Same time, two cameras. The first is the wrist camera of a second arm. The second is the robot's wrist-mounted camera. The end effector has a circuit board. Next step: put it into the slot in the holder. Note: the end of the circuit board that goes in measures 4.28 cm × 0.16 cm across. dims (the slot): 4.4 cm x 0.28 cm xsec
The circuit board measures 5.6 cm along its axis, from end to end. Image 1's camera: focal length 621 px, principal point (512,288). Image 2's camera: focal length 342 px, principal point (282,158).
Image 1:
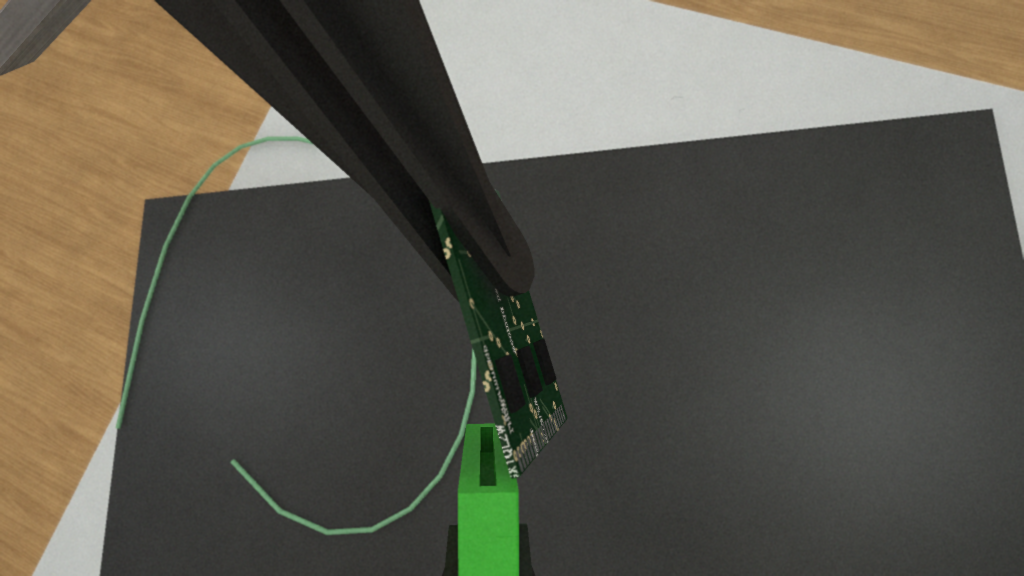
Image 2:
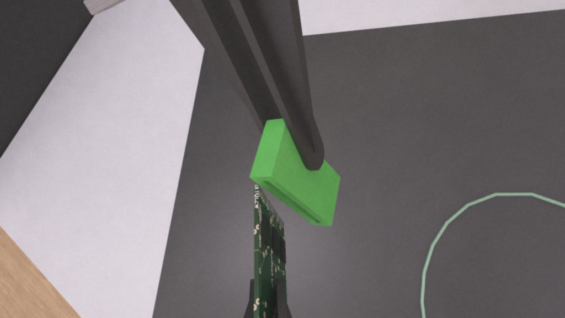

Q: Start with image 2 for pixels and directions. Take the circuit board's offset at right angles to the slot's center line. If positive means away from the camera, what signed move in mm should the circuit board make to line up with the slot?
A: -6.5 mm
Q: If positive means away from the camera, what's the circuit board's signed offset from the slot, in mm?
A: +6.5 mm
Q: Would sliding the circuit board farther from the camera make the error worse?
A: Yes
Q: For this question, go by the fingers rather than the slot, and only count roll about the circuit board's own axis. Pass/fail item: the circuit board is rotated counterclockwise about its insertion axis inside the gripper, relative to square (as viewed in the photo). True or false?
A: True
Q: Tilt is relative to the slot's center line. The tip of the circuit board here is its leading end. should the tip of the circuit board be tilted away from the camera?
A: no
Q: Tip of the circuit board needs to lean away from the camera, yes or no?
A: No
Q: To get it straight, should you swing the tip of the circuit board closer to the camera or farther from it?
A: closer
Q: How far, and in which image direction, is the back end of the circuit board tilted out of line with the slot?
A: 15° to the right
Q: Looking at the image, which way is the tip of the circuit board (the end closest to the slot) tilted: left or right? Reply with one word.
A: left
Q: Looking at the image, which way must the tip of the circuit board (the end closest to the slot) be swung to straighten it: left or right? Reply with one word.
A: right
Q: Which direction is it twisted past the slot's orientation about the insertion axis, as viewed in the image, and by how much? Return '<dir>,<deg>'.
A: clockwise,19
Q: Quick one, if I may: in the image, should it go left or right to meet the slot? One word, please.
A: right
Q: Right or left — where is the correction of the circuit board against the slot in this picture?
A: Right
